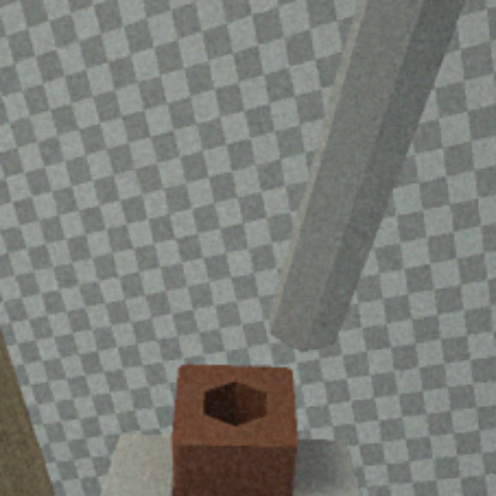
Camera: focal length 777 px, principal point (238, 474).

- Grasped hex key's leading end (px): (300, 330)
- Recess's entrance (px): (235, 403)
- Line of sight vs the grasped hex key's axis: 51.7°

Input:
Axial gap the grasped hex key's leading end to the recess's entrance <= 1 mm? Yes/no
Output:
No
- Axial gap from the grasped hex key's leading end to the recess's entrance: 12.2 mm
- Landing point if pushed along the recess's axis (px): (293, 403)

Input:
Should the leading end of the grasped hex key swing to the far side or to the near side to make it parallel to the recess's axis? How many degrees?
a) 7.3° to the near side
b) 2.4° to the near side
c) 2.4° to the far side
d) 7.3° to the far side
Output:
a

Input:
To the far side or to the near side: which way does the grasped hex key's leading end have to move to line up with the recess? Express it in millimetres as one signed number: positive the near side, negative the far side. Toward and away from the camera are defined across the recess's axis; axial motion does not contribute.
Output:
0.9

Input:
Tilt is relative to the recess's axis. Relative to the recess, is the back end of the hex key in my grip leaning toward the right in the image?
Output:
Yes

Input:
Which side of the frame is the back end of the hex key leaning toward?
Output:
Right
